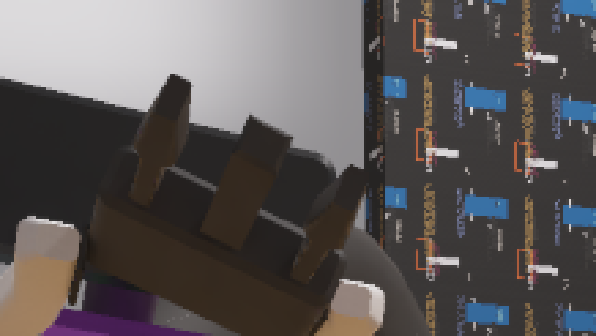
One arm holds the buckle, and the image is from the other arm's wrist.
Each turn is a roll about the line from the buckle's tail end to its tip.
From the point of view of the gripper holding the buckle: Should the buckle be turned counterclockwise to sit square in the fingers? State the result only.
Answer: No
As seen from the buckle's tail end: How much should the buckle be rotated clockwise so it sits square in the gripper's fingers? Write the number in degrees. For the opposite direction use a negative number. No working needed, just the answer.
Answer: 15.7
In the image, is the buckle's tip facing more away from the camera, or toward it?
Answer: Toward
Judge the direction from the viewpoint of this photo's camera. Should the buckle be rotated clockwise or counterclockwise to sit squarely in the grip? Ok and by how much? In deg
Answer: 15.7° counterclockwise
